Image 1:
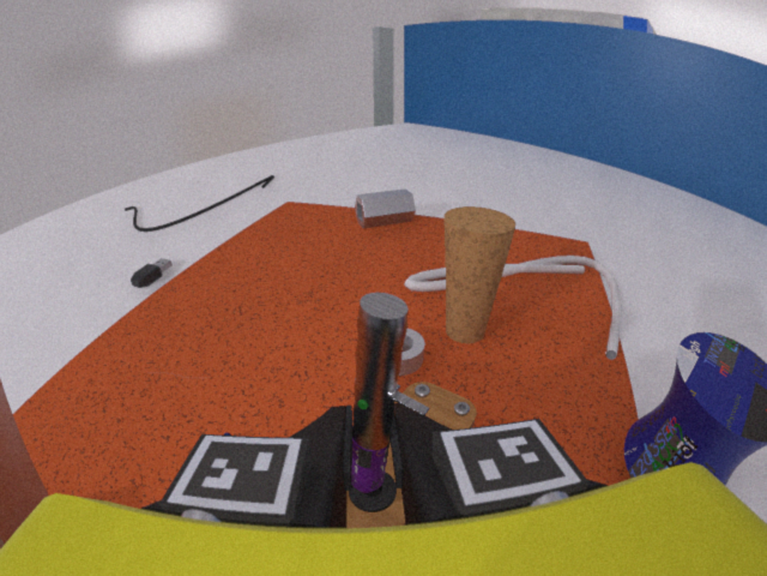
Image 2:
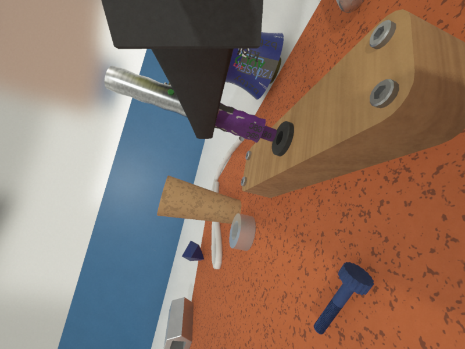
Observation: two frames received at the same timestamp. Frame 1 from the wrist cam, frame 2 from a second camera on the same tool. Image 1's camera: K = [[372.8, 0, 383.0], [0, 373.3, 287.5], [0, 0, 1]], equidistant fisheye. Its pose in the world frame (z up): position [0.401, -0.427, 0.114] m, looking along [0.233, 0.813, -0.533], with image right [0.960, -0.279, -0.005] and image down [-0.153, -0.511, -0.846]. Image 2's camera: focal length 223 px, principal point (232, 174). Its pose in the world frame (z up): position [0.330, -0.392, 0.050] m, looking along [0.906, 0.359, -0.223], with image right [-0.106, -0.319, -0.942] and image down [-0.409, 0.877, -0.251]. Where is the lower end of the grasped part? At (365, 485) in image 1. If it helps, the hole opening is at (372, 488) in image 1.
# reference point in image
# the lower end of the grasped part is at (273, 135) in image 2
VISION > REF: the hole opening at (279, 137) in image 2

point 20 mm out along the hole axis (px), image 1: (369, 450)
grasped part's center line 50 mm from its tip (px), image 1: (379, 348)
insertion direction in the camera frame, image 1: [0.01, 0.85, 0.53]
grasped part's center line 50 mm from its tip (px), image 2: (138, 87)
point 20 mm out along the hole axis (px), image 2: (230, 121)
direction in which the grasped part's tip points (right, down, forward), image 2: [0.94, 0.30, 0.15]
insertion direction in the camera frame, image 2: [0.94, 0.25, 0.22]
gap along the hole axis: 3 mm
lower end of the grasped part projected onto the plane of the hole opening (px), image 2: (281, 138)
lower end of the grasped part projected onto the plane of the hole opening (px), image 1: (366, 490)
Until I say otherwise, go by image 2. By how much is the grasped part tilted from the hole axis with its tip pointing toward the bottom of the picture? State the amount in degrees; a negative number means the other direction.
2
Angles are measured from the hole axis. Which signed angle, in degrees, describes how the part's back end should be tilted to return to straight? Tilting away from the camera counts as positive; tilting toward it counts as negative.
-5°
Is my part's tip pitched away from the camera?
No.
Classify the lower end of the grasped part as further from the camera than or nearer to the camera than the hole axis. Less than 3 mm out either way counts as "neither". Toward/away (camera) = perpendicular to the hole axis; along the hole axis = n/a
neither
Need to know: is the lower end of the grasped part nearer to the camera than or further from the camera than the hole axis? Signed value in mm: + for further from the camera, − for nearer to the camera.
-2
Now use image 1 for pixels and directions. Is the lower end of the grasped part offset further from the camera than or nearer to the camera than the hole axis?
nearer
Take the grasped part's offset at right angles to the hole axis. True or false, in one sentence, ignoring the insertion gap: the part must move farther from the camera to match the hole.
True, it must move farther from the camera.
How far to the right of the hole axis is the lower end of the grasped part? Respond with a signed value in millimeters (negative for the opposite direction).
-2
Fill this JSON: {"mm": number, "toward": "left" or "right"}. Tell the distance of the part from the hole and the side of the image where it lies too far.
{"mm": 2, "toward": "left"}
